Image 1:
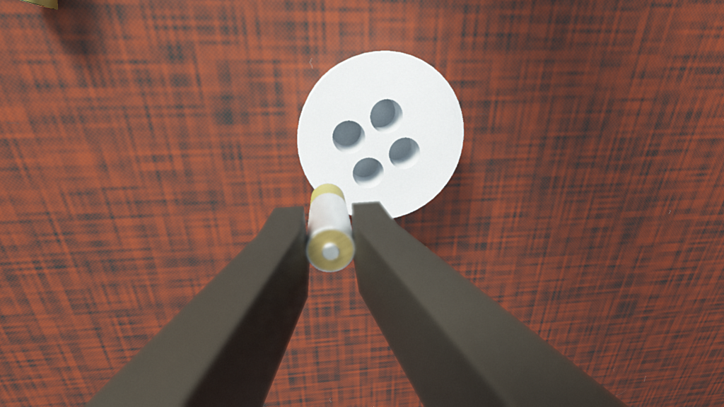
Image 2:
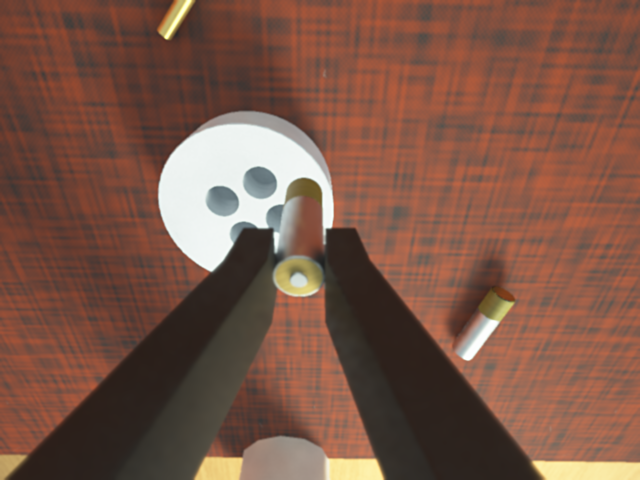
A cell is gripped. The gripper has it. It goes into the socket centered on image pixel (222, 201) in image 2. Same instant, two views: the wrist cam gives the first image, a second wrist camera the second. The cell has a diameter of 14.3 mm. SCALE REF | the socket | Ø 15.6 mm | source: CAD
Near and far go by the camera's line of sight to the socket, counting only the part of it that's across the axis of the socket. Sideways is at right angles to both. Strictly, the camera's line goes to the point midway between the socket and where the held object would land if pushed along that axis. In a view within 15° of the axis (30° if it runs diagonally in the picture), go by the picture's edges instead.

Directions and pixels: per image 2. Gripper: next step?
Swing the cell's back end 3.4° to the near side, pivoting on its tip. Move the cell 30.9 mm left and 25.9 mm to the far side. Then push it straight in.
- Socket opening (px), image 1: (404, 153)
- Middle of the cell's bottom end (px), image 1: (328, 199)
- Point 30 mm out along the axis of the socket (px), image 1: (421, 170)
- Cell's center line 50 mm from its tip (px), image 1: (330, 250)
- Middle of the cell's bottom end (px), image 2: (304, 193)
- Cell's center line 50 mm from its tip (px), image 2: (298, 277)
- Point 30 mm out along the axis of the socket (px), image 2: (204, 234)
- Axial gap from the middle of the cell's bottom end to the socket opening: 21.3 mm
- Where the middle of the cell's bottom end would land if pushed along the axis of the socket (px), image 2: (305, 174)
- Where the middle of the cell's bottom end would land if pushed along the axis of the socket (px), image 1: (327, 183)
